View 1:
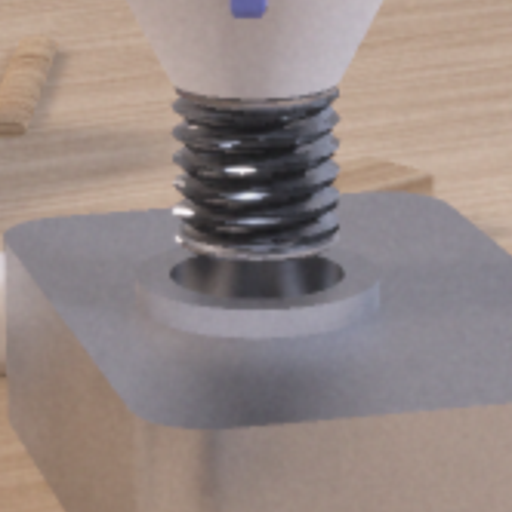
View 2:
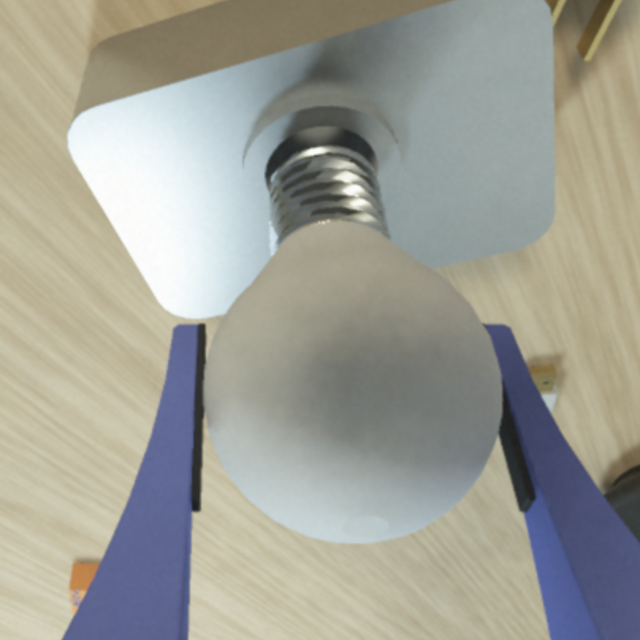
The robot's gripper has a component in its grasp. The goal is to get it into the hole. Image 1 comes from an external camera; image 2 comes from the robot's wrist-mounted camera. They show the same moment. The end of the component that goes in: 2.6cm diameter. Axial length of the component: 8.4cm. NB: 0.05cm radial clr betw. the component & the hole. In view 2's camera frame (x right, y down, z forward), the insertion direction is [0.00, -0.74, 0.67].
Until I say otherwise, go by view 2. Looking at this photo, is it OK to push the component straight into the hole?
Yes. It's lined up and straight, so push it straight in.
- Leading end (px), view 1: (256, 240)
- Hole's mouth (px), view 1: (257, 273)
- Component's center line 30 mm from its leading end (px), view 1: (255, 52)
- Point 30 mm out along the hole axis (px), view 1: (255, 86)
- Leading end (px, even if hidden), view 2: (322, 188)
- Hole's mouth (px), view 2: (321, 174)
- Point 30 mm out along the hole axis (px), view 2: (332, 263)
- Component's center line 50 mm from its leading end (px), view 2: (344, 357)
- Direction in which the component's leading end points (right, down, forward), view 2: [0.00, -0.74, 0.67]
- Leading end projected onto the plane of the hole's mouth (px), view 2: (321, 174)
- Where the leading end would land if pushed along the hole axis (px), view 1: (257, 273)
